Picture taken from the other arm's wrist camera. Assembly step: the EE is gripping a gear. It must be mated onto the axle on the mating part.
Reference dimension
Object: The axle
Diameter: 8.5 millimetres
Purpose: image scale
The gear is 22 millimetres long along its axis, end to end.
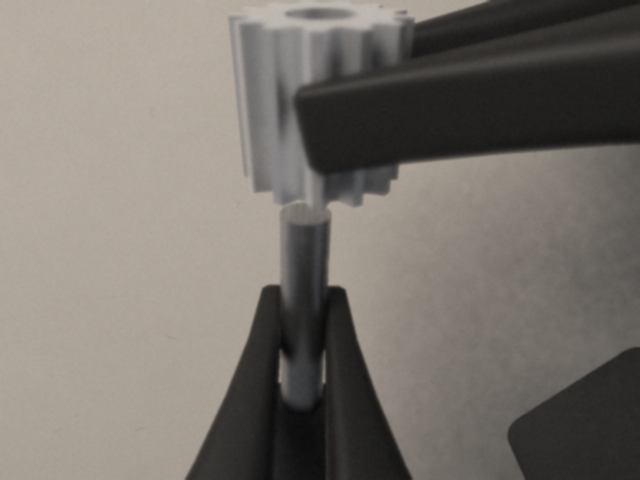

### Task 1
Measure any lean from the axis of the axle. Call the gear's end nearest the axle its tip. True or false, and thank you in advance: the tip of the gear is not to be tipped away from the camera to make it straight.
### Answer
True
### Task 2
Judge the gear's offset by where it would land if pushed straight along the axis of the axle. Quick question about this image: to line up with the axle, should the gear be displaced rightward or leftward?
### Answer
It should be displaced leftward.
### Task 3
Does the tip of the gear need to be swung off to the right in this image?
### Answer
No.
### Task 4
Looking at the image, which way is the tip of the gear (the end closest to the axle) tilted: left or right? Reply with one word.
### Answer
right
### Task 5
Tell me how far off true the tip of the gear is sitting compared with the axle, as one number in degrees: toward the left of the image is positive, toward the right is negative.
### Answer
-2°
